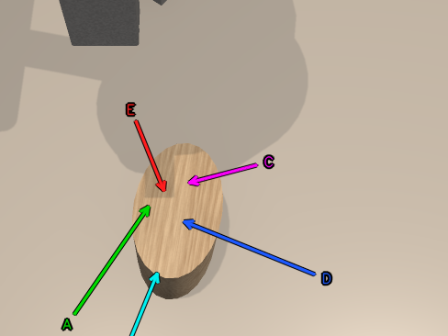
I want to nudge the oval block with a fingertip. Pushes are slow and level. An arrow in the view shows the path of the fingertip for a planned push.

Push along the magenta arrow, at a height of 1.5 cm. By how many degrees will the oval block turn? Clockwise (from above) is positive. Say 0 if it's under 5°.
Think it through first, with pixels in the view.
The push goes from (256, 165) to (189, 182).
In the view, it goes mostly left.
The center of mass is at (177, 223).
The push's line passes above the center of mass.
Pushing left, above the center of mass, turns it counterclockwise.
Answer: -26
